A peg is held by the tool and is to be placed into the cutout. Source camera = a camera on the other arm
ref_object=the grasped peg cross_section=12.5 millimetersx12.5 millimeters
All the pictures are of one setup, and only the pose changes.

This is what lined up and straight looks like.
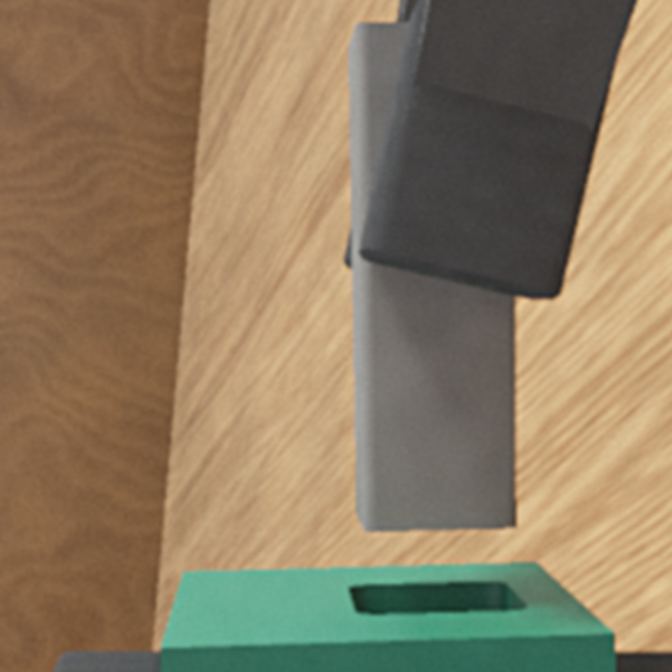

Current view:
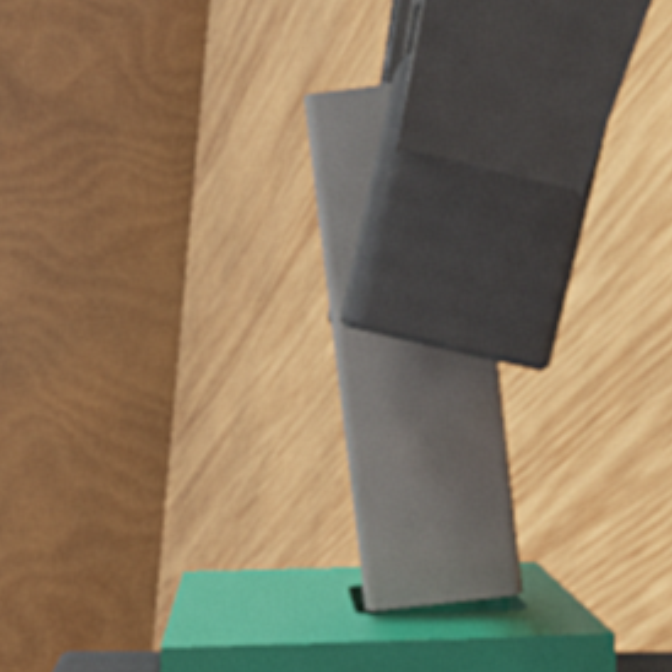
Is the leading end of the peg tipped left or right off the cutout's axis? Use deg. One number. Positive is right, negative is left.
+6
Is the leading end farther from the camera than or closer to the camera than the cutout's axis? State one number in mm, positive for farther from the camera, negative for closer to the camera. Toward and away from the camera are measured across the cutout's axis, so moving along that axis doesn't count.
-4.4
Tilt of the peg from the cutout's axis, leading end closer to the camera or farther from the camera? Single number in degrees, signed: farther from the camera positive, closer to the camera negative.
0
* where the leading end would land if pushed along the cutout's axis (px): (443, 606)
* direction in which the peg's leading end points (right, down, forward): [0.12, 0.98, 0.14]

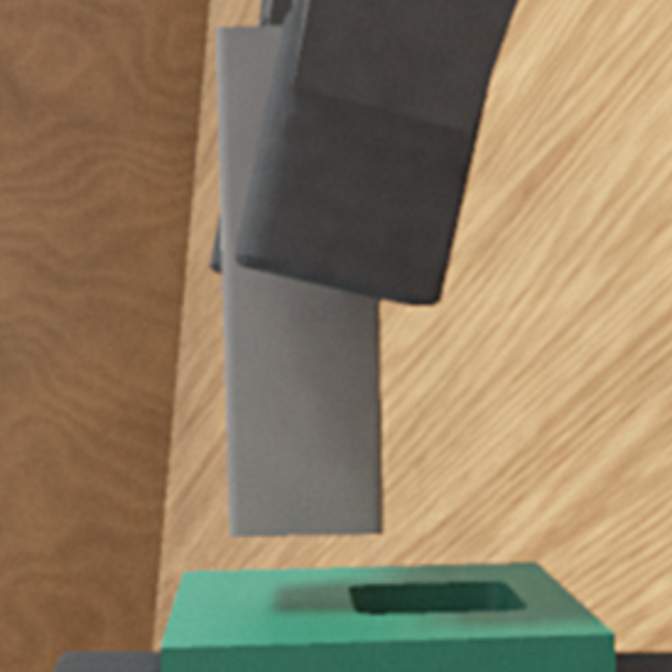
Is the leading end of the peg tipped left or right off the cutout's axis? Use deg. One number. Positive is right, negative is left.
0
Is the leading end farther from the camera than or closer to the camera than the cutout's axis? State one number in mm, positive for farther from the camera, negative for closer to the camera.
-0.8
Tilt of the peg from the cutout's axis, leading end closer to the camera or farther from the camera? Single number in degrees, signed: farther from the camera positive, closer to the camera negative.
-1
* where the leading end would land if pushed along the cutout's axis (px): (310, 600)
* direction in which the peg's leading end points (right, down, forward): [0.02, 0.99, 0.12]
